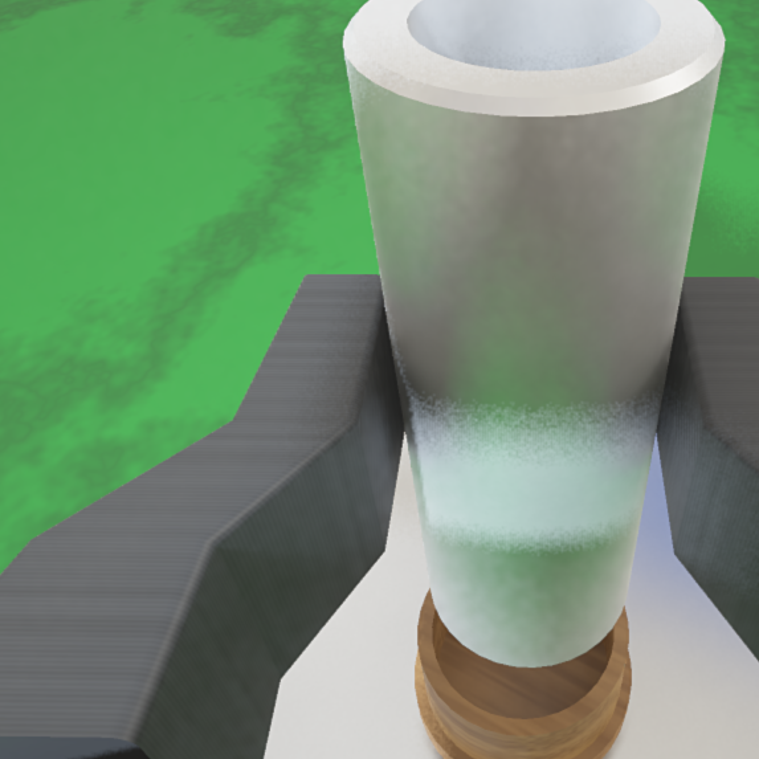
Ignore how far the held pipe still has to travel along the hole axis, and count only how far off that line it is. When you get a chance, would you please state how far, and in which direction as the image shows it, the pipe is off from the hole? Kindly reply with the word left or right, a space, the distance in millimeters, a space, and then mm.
right 1.0 mm
